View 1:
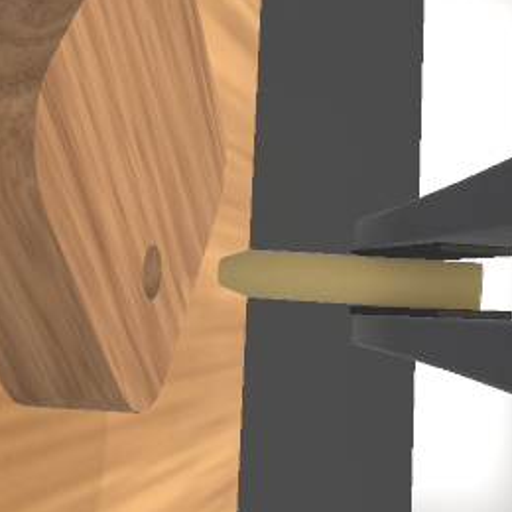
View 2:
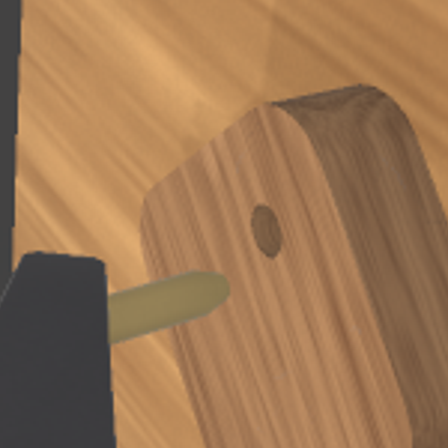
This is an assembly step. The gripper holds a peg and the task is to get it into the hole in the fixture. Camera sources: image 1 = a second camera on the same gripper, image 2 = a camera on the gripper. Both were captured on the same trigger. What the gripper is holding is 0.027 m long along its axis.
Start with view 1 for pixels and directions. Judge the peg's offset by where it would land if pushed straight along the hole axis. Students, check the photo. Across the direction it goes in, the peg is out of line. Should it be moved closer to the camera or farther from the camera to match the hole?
Farther
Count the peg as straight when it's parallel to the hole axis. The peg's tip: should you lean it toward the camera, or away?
toward
